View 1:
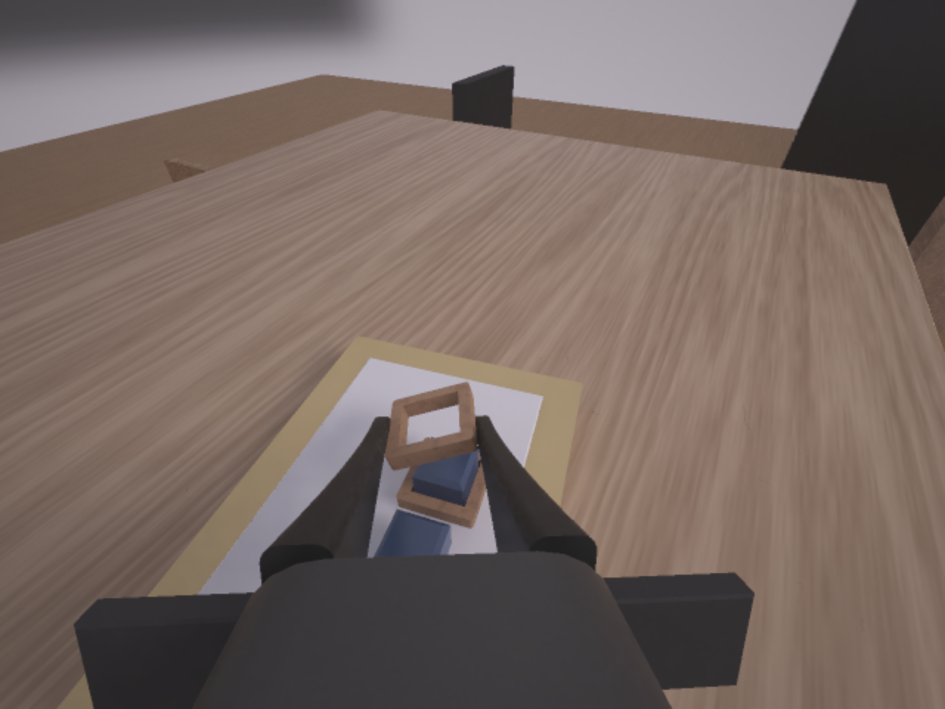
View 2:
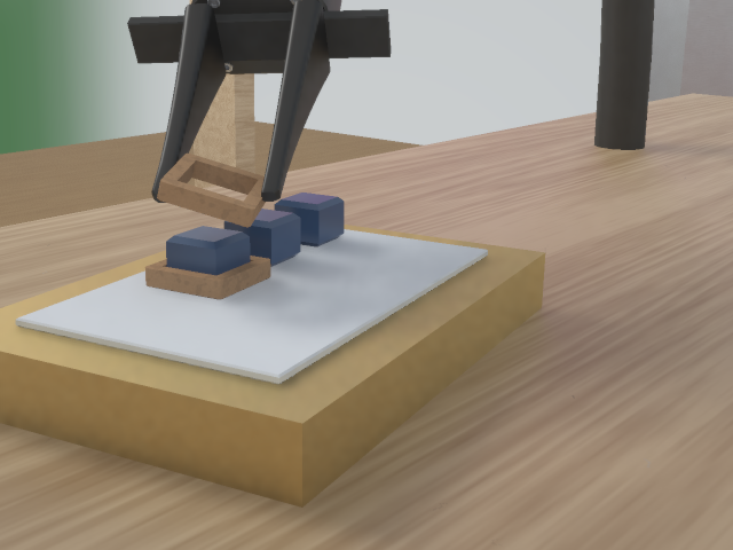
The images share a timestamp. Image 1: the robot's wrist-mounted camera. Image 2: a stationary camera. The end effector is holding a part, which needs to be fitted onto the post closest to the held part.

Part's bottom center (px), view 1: (435, 430)
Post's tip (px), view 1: (446, 459)
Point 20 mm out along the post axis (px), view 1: (444, 427)
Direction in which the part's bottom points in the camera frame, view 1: [0.28, 0.78, 0.56]
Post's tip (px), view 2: (208, 233)
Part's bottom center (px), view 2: (214, 198)
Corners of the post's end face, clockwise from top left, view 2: (173, 235), (202, 225), (242, 231), (214, 241)
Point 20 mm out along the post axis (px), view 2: (206, 177)
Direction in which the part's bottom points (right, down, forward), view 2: [-0.27, 0.87, 0.41]
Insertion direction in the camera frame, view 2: [-0.02, 0.96, 0.28]
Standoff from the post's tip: 13.8 mm
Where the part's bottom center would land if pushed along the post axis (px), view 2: (215, 236)
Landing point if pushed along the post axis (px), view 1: (436, 452)

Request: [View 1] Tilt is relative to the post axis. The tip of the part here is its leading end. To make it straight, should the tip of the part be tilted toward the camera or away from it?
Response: The tip should be tilted 8° away from the camera.

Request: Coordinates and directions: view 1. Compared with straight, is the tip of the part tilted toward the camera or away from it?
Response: The tip is tilted 8° toward the camera.

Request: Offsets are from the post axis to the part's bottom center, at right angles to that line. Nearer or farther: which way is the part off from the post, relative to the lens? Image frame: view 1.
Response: Farther

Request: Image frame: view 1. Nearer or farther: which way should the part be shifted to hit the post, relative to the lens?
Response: Nearer

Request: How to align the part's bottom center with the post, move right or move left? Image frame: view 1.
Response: Right

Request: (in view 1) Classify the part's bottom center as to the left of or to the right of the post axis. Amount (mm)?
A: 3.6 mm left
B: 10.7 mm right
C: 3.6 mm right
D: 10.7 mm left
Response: A

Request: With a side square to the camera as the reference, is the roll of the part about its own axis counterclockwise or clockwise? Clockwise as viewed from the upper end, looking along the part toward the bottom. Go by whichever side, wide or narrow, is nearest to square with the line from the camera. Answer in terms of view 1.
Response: Clockwise

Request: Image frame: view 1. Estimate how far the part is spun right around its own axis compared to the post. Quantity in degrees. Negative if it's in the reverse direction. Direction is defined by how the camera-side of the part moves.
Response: 22

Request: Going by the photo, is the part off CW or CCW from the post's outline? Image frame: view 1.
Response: It's off 22° CCW.

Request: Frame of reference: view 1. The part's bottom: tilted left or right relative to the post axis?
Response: Right
